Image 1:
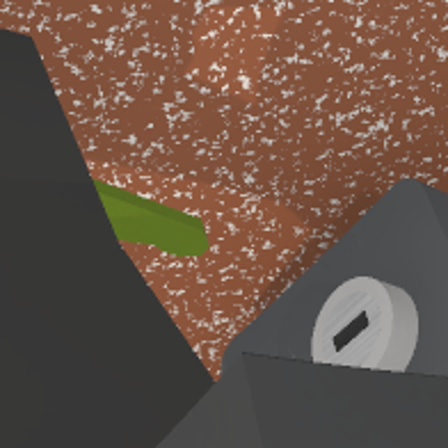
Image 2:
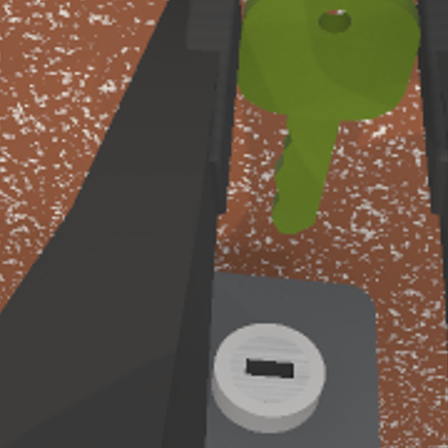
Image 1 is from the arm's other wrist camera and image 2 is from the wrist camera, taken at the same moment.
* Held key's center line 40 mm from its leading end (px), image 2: (328, 41)
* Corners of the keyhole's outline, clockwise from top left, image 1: (332, 338), (364, 309), (370, 324), (336, 353)
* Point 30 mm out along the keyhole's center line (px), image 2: (293, 270)
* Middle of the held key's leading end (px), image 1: (203, 245)
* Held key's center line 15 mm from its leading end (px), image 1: (123, 216)
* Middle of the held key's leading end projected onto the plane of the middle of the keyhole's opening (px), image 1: (333, 290)
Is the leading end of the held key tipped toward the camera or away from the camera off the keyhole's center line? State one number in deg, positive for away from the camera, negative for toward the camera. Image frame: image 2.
0
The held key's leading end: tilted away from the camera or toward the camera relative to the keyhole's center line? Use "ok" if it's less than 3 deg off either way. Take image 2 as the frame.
ok
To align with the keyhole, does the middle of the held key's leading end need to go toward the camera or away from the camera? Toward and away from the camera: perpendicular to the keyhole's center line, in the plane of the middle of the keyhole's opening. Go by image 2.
Toward
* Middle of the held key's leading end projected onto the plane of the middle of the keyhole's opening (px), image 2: (267, 321)
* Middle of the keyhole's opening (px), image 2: (269, 368)
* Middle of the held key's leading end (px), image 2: (287, 227)
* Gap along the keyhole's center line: 28.0 mm
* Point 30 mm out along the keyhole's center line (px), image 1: (206, 285)
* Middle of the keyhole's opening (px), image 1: (350, 331)
